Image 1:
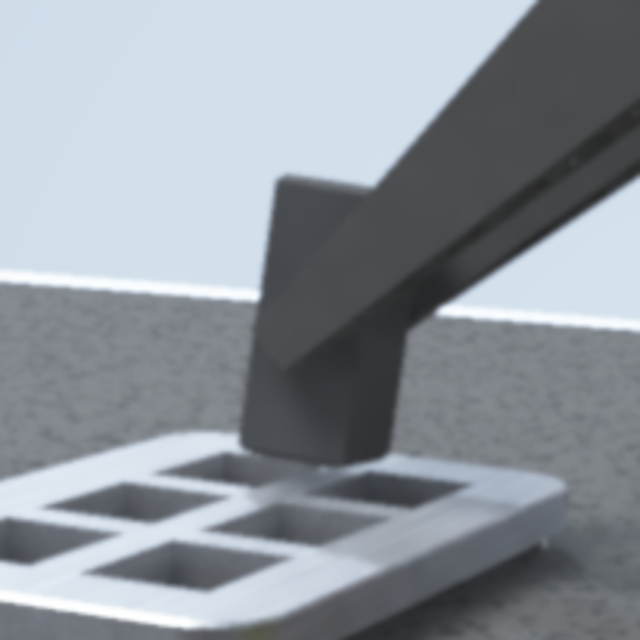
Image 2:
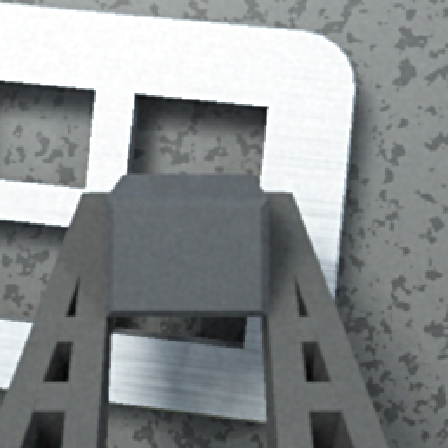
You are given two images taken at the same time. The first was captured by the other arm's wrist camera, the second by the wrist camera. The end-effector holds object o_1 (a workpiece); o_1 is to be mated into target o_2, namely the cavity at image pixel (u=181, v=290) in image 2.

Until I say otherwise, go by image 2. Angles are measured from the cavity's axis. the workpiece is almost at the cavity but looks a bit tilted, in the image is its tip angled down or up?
its tip is angled up.
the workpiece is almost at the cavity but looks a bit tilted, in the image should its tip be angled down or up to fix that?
its tip should be angled down.
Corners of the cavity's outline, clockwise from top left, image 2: (119, 231), (254, 246), (243, 349), (109, 333)
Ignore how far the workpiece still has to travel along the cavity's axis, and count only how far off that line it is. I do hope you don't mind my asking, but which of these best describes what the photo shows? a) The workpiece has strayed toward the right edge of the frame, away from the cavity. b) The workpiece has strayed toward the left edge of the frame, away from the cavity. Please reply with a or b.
a
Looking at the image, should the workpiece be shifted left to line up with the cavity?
Yes
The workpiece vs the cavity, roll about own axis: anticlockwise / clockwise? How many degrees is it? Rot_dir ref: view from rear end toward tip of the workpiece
Anticlockwise, 6 degrees
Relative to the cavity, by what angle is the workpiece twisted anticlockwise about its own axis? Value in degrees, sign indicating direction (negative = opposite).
+6
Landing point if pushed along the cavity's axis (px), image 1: (313, 478)
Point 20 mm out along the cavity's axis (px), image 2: (164, 309)
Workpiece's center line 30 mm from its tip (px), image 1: (350, 214)
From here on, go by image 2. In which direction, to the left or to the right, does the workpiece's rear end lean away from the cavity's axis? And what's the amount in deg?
Right, 6 degrees
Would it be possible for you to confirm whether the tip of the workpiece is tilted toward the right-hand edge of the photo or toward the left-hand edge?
It is tilted toward the left-hand edge.
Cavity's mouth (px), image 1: (390, 489)
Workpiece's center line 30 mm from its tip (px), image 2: (187, 253)
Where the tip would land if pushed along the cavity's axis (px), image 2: (189, 218)
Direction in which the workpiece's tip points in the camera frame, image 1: [-0.16, 0.98, 0.11]
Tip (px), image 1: (314, 457)
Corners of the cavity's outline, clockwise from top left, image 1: (299, 494), (368, 469), (476, 484), (413, 509)
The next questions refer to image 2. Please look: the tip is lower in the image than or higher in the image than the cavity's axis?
Higher
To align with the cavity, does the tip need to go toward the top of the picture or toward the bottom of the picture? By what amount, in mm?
Down, 10.2 mm
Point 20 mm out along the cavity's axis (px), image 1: (397, 326)
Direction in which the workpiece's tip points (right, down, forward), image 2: [0.00, -0.06, 1.00]
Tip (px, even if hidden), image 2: (187, 220)
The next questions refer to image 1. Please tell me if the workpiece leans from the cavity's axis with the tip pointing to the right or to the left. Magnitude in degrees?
Left, 6 degrees
